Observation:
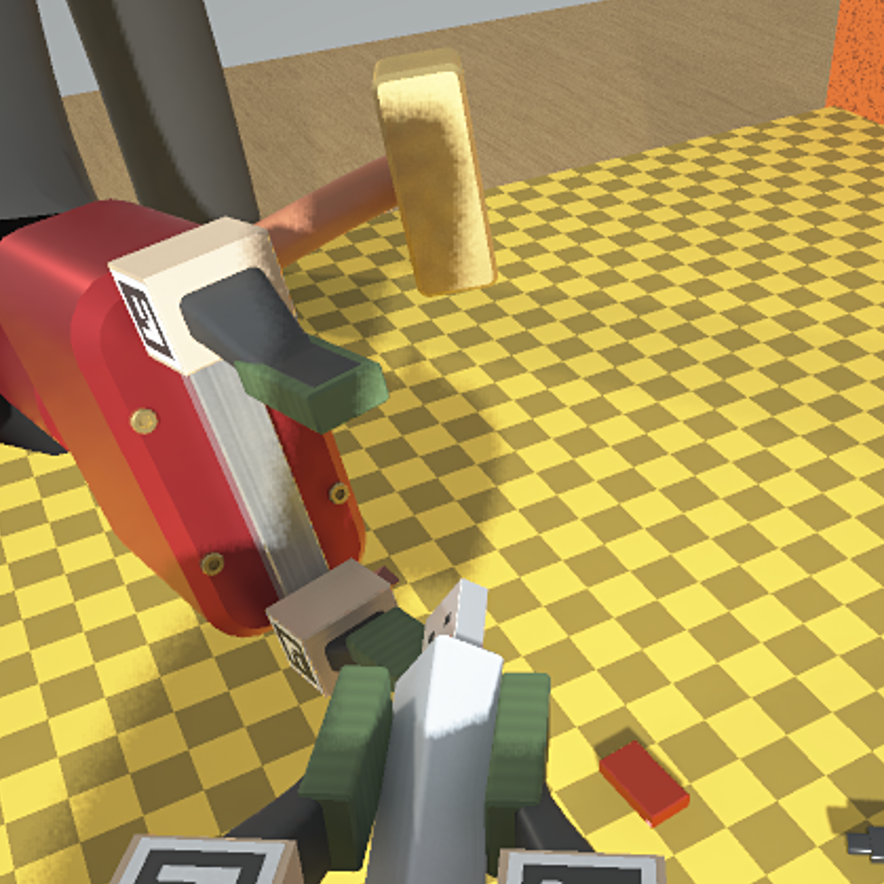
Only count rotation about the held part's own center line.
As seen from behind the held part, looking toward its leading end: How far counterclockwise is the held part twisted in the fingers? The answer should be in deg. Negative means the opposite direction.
-32

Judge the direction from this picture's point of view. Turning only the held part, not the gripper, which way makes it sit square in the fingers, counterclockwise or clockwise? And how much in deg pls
Counterclockwise, 32°
